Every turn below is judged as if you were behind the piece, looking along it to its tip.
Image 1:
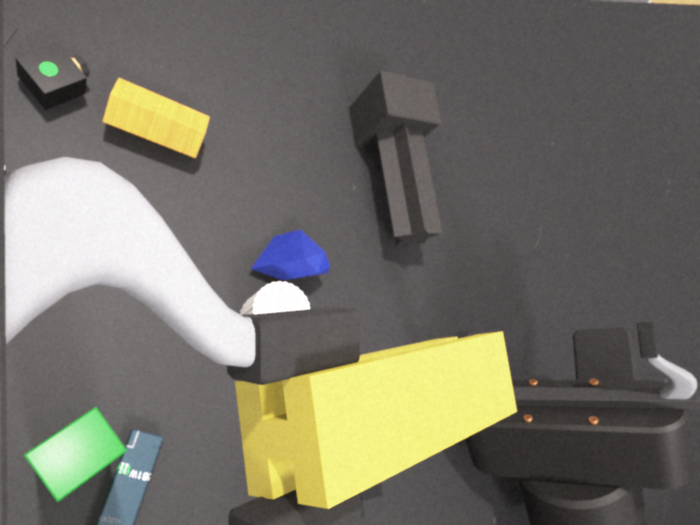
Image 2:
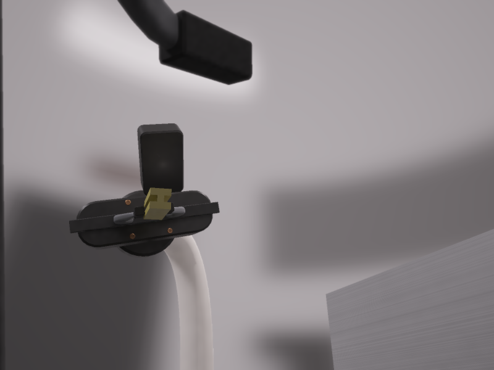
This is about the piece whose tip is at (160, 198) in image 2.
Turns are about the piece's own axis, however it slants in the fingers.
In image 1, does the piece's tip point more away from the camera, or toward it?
Away
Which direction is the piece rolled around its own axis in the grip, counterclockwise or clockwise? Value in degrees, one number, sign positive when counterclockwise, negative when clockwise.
10
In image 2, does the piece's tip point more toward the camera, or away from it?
Toward
